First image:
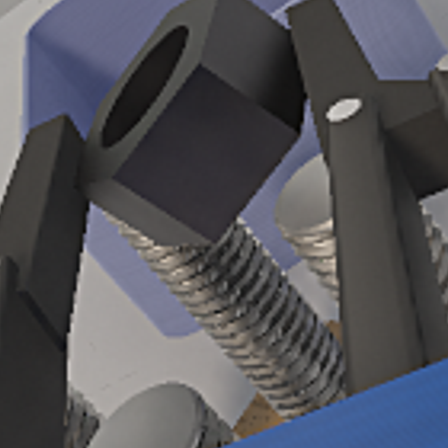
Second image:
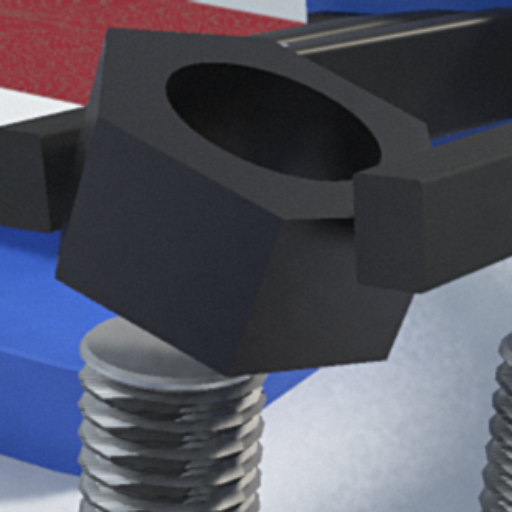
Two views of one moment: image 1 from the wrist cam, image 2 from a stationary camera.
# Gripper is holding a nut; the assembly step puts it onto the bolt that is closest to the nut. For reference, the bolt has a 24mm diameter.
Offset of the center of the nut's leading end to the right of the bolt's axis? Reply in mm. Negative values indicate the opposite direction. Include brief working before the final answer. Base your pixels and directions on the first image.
Lower end at (237, 150), bolt at (327, 184)
Gap along the axis ≈ 13.1 mm
Pushed straight on, it lands at (277, 202)
Its miss has a component of 50.5 px to the left
Scale that way ≈ 5.64 px/mm
Offset = 50.5 / 5.64 = 9.0 mm
Answer: -9.0

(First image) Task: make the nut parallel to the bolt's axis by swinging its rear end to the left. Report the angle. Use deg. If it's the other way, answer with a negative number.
-17

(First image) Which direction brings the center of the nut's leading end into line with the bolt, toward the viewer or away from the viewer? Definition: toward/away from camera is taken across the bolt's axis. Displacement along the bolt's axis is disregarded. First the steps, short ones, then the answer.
The first image: lower end at (237, 150), bolt at (327, 184)
The second image: lower end at (224, 271), bolt at (174, 342)
Let g be the gap along the axis, d the offset away from the first image's camera, and s the offset to the right in the first image
s ≈ -9.0 mm
In the first image it looks 13.9 mm out along the axis: 0.87 g + 0.49 d + 0.01 s = 13.9
In the second image it looks 8.7 mm out along the axis: 0.92 g - 0.34 d + 0.17 s = 8.7
Solving: g = 13.1 mm, d = 5.3 mm
Answer: toward
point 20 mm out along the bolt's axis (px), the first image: (264, 99)
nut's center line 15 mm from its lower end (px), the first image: (168, 103)
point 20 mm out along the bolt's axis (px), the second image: (179, 189)
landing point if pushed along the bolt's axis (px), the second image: (220, 373)

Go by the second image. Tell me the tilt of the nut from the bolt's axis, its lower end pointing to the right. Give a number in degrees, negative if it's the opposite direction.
-14

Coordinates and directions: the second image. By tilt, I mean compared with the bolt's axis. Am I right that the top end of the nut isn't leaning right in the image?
No
